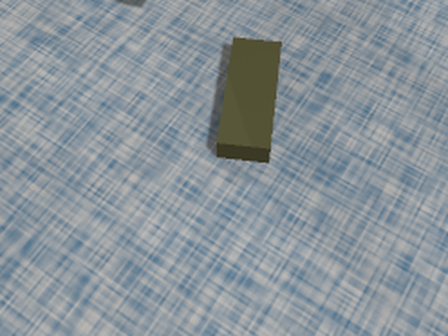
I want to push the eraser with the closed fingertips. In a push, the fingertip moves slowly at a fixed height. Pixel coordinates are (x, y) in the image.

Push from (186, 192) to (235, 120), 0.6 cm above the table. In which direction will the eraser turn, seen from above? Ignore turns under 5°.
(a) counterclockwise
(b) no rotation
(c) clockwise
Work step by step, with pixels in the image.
In the image, it goes mostly up.
The center of mass is at (250, 97).
The push's line passes through the center of mass.
Pushing up, through the center of mass, slides it with almost no turn.
Answer: b
